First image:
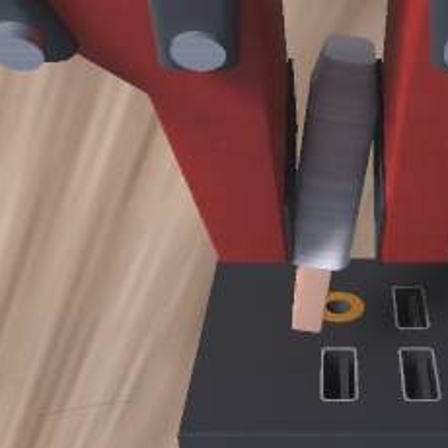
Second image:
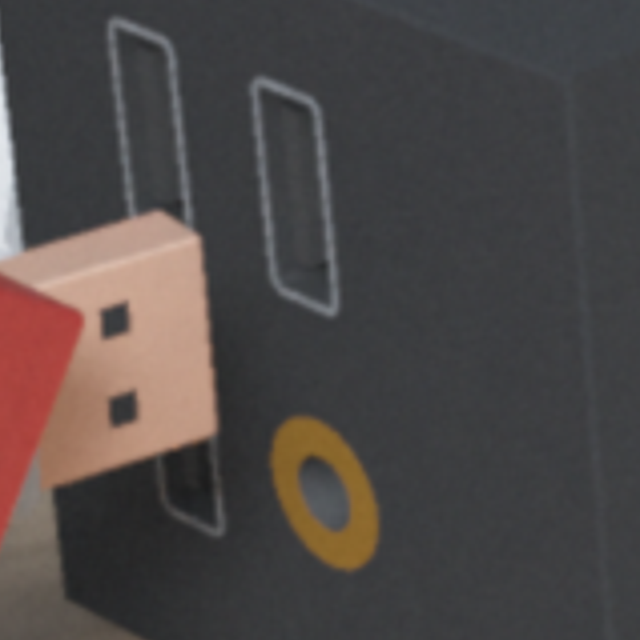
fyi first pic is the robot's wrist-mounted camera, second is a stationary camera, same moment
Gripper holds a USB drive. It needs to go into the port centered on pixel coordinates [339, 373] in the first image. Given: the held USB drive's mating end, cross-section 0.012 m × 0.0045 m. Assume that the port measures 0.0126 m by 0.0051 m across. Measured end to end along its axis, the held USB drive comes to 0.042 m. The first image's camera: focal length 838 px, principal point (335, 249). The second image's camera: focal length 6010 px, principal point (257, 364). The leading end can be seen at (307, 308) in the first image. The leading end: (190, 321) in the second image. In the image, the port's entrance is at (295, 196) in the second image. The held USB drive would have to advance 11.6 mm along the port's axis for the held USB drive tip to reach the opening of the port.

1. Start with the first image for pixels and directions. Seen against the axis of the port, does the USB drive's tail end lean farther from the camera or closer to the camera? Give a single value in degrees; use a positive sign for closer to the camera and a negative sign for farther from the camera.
+1

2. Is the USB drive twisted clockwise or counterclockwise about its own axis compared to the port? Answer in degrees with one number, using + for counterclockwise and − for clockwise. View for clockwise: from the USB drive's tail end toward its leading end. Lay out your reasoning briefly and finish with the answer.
Across its leading end, its midline runs from (293, 306) to (321, 310)
Matched to the port, that would run from (293, 306) to (321, 310)
So it's rolled about 0°
Answer: 0

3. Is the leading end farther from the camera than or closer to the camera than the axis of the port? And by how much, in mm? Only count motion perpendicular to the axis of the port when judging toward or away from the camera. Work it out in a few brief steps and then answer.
The first image: leading end at (307, 308), port at (339, 373)
The second image: leading end at (190, 321), port at (295, 196)
Let g be the gap along the axis, d the offset away from the first image's camera, and s the offset to the right in the first image
s ≈ -4.9 mm
In the first image it looks 10.1 mm out along the axis: 0.77 g + 0.64 d + 0.01 s = 10.1
In the second image it looks 4.0 mm across the axis (down is positive): 0.87 d - 0.49 s = 4.0
Solving: g = 11.7 mm, d = 1.8 mm
Answer: 1.8 mm farther

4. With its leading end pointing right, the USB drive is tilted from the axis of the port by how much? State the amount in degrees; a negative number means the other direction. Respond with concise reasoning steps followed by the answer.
Leading end at (307, 308)
30 mm back along its center line: (336, 135)
If it were straight, that would be at (303, 131)
The difference has a component of 32.4 px right
At about 7.22 px/mm, that's 32.4 / 7.22 = 4.5 mm
Its tail end leans asin(4.5 / 30) = 9° that way, so its leading end points left
Answer: -9

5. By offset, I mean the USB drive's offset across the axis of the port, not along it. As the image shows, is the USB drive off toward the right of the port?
No

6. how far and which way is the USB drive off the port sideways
4.9 mm left

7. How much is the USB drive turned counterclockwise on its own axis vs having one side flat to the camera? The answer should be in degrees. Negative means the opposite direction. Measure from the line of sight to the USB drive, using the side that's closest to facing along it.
+4
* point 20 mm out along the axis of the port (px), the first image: (339, 269)
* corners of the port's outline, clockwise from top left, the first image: (323, 349), (353, 349), (355, 399), (323, 399)
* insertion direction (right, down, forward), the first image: [0.00, 0.86, 0.52]
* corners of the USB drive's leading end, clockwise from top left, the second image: (161, 208), (203, 235), (220, 435), (179, 406)
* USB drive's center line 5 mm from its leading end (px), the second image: (110, 347)
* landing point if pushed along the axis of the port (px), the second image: (355, 250)
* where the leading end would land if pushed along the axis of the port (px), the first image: (308, 366)
